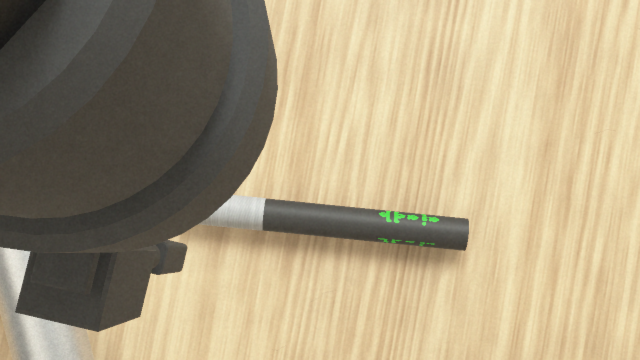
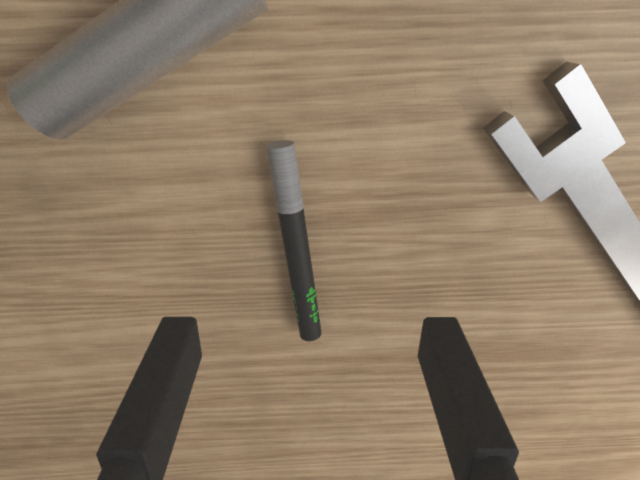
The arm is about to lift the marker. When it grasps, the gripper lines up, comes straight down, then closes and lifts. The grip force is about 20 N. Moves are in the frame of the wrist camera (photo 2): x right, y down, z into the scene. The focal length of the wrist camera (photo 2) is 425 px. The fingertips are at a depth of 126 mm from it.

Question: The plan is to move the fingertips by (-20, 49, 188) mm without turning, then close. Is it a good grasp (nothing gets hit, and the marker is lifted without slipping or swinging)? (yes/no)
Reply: no

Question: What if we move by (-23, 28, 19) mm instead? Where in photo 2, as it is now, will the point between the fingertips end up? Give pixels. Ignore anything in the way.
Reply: (245, 407)

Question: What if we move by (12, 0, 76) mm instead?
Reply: (339, 300)
